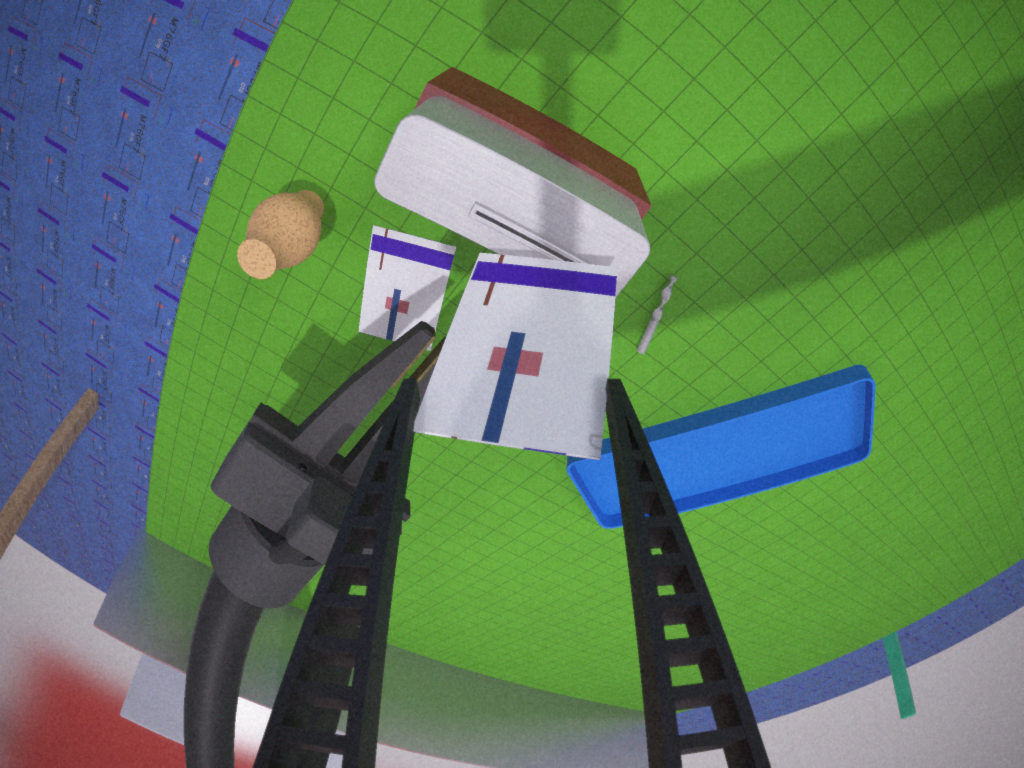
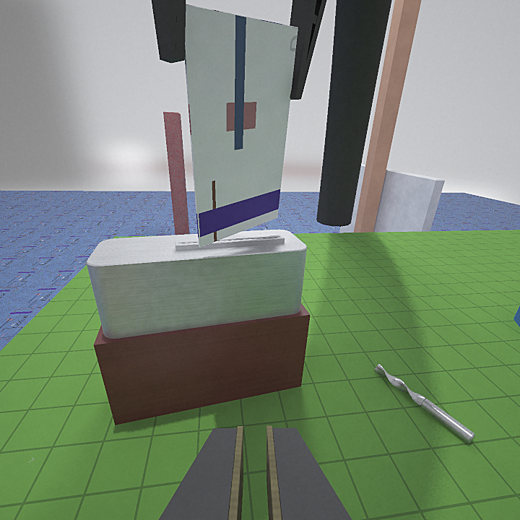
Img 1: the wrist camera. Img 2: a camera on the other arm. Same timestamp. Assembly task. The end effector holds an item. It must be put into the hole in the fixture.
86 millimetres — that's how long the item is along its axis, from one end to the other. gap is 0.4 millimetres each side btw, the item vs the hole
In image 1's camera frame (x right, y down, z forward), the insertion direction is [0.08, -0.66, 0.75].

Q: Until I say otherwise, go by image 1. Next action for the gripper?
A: Tilt the item's back end 6° to the right and 9° toward the viewer, pivoting on its tip. Roll it 28° clockwise, as seen from its back end. Shift the item 4.2 mm to the left and 3.7 mm toward the viewer. Then slide it straight in.
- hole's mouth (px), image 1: x=538, y=245
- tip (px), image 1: x=547, y=259
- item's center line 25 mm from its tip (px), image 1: x=538, y=301
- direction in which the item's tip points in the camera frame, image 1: [0.19, -0.76, 0.63]
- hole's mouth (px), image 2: x=231, y=239
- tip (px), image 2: x=242, y=231
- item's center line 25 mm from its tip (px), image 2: x=243, y=185
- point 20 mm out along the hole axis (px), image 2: x=231, y=202
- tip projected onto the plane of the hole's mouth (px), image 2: x=242, y=239
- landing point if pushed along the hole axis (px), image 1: x=548, y=254
